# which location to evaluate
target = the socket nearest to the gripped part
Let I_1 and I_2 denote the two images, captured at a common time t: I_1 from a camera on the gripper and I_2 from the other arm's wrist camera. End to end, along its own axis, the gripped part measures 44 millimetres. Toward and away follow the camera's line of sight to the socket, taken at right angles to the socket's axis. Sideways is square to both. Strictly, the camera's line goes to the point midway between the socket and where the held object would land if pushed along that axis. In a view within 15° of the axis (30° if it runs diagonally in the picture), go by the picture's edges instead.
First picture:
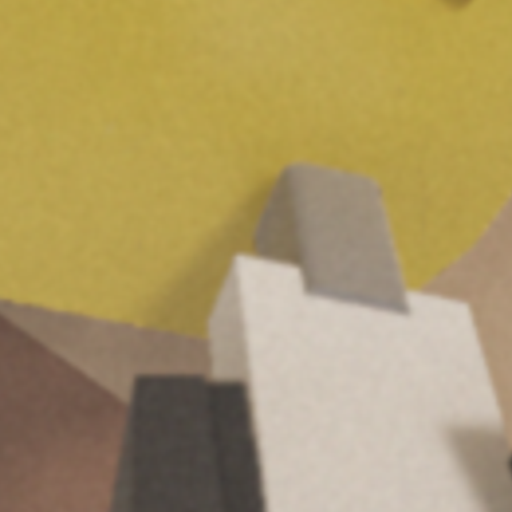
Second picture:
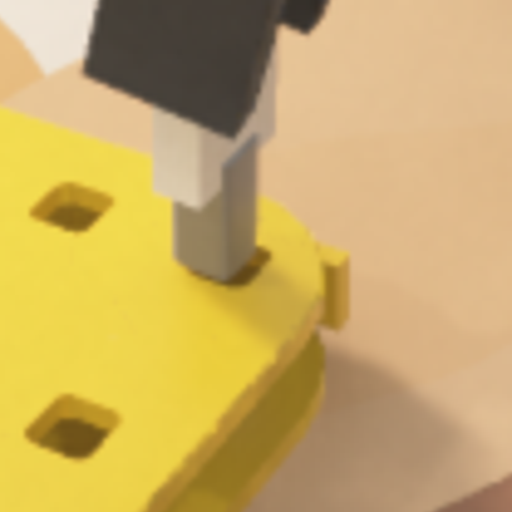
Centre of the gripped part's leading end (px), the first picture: (315, 210)
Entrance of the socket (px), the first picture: (316, 220)
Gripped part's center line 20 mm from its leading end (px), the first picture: (348, 377)
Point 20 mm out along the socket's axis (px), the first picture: (352, 376)
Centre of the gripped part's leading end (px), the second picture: (215, 254)
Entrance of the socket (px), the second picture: (228, 261)
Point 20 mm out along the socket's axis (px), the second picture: (223, 117)
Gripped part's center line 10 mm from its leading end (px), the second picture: (215, 184)
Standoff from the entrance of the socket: 1 mm
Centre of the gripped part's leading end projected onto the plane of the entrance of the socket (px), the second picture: (215, 261)
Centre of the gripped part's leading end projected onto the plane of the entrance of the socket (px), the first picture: (313, 203)
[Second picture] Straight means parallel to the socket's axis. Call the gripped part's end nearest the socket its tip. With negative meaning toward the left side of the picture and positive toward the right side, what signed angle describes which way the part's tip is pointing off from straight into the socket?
-2°
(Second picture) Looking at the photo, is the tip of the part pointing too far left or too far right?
It's pointing too far left.
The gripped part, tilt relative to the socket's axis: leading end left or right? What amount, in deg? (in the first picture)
1° right
